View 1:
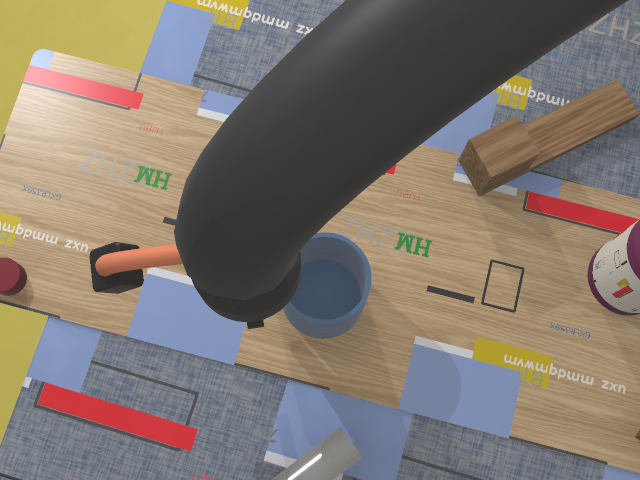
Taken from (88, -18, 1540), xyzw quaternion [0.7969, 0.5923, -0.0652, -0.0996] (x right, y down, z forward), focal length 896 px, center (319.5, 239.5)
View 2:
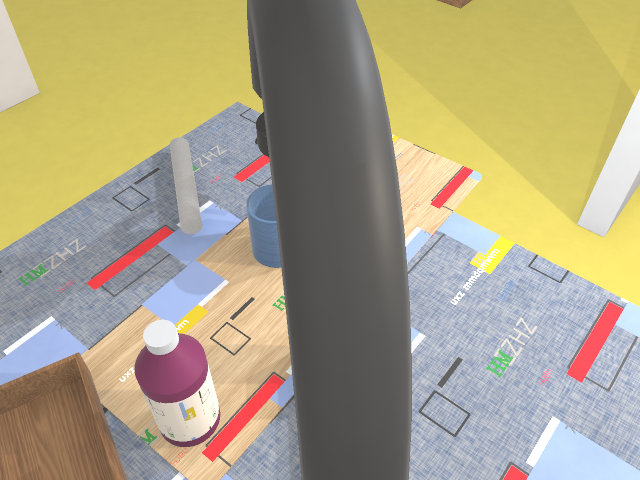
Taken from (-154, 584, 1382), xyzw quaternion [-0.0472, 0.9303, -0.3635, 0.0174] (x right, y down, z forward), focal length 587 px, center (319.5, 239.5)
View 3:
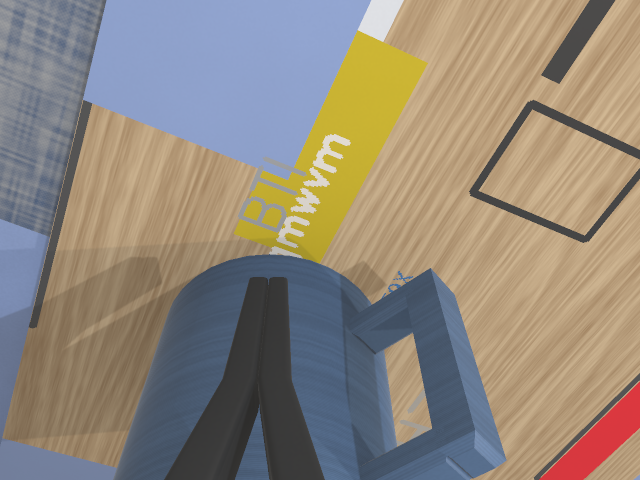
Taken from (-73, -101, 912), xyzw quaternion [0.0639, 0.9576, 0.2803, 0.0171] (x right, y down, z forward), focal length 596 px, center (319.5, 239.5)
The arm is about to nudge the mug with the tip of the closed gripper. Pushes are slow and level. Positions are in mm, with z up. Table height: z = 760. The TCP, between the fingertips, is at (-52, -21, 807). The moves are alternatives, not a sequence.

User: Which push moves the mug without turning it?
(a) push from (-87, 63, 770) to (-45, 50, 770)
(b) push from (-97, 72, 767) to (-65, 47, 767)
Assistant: (b)

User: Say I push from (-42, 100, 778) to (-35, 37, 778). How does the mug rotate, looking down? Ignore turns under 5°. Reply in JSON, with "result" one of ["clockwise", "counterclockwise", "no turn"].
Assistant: {"result": "clockwise"}

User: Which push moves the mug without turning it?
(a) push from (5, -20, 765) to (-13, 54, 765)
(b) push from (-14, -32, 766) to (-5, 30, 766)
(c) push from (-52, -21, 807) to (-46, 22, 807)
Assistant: (c)

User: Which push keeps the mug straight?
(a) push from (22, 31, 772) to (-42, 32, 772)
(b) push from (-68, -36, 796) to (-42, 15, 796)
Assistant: (a)
